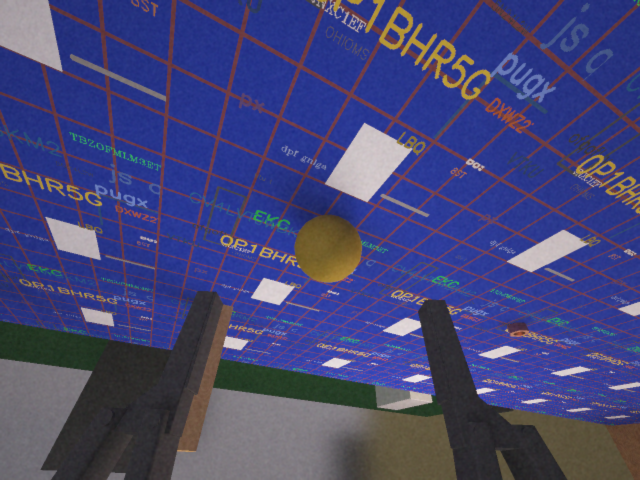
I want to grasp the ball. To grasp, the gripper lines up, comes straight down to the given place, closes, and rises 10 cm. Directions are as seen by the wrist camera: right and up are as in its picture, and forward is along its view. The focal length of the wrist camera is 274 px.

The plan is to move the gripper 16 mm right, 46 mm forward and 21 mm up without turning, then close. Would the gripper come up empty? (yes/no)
no

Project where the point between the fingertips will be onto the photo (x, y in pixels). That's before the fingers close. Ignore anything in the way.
(346, 251)

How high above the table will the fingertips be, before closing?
19 mm
